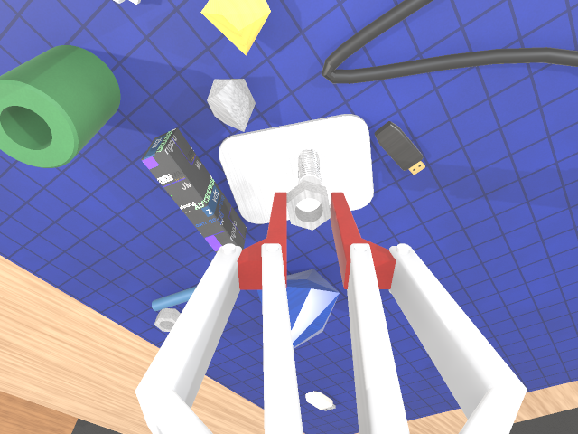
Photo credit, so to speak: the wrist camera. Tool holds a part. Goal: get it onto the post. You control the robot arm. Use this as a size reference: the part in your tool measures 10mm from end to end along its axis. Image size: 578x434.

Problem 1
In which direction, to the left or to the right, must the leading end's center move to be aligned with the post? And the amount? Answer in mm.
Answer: right, 1.2 mm

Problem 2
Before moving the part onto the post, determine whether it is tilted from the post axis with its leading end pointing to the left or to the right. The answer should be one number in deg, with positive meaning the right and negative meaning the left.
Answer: -2

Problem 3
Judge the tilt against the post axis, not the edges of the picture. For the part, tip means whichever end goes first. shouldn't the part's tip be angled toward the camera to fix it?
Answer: yes

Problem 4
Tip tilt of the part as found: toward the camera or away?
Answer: As found, the tip is tilted 8° away from the camera.

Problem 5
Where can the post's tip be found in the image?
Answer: (309, 184)

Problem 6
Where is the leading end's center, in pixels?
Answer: (307, 200)

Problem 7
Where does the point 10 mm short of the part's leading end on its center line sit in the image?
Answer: (309, 210)

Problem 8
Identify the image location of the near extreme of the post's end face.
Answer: (309, 175)

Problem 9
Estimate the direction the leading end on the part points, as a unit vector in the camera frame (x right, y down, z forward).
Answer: [0.00, -0.52, 0.85]

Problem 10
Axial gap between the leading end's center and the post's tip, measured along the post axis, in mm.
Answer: 12.9 mm

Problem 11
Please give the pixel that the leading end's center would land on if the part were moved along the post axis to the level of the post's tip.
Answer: (307, 184)
